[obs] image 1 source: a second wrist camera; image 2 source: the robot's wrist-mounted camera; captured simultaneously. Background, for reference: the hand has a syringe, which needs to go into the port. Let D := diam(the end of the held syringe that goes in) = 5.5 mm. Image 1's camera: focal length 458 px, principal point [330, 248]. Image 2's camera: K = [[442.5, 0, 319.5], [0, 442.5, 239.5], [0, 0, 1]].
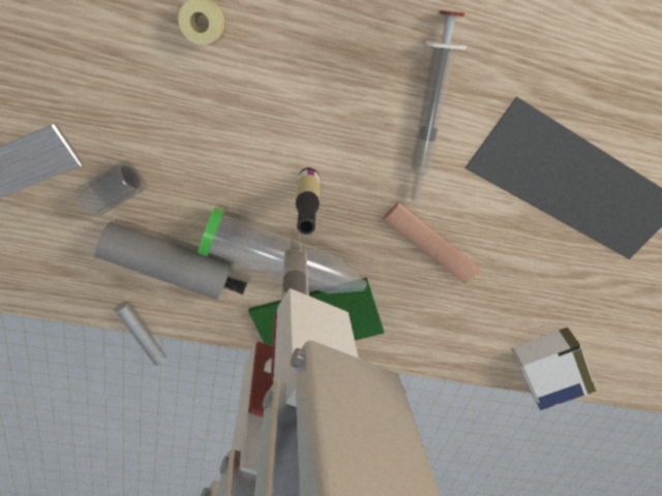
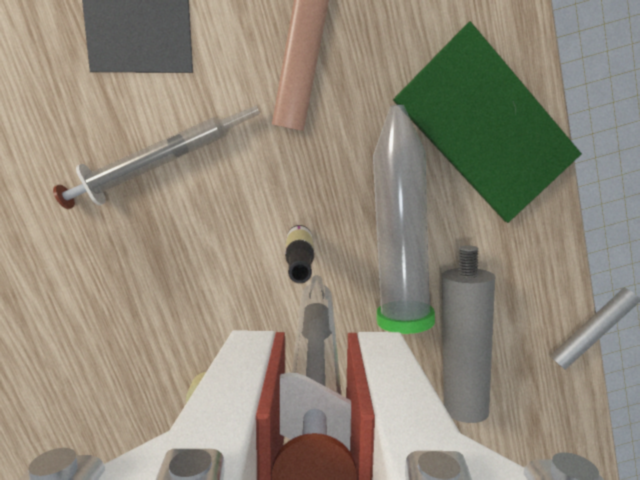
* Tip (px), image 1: [295, 235]
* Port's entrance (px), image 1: [306, 226]
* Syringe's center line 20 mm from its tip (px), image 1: [295, 255]
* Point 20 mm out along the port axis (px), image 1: [305, 247]
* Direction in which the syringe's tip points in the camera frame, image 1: [-0.07, -0.48, 0.87]
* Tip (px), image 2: [316, 280]
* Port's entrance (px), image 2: [300, 272]
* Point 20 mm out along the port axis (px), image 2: [300, 289]
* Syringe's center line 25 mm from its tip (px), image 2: [316, 301]
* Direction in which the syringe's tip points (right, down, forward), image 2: [0.00, -0.19, 0.98]
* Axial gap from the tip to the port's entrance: 1.4 mm
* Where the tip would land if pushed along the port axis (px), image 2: [316, 279]
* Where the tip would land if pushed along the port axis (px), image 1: [295, 234]
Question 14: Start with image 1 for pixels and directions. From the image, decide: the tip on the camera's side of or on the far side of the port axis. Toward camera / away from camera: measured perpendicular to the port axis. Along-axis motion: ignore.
Far side
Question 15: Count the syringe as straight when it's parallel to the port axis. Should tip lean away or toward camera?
toward
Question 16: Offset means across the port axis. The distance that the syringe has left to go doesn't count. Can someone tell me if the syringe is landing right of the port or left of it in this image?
It's landing left of it.
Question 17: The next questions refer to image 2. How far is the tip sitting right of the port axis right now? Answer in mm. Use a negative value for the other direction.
6.3
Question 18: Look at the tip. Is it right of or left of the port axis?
Right
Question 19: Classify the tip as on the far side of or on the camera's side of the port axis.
Far side
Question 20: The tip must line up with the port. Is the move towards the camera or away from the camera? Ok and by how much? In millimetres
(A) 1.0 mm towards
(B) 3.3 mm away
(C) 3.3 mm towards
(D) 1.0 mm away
C
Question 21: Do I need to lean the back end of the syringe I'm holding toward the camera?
No.
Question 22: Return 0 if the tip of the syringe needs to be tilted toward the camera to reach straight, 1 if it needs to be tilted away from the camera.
0
